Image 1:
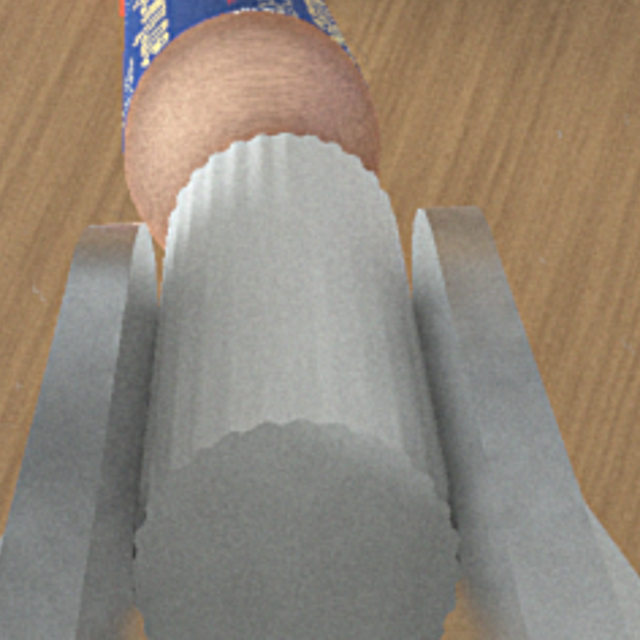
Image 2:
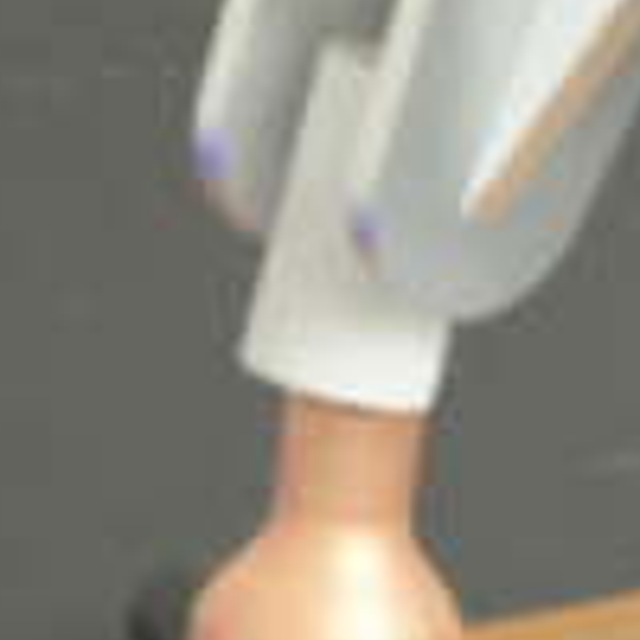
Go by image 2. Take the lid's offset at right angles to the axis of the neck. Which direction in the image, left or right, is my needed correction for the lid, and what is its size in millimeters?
Right, 2 mm

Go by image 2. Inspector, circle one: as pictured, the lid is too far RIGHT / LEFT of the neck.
Left

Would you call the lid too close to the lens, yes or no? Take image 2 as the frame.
Yes

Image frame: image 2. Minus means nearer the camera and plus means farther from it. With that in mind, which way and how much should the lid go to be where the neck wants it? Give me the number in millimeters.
+2 mm

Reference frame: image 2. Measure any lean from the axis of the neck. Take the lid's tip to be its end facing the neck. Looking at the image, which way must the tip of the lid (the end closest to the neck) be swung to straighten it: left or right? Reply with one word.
right

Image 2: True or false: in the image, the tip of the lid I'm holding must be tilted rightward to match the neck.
True

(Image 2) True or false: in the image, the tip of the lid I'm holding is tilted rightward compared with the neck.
False
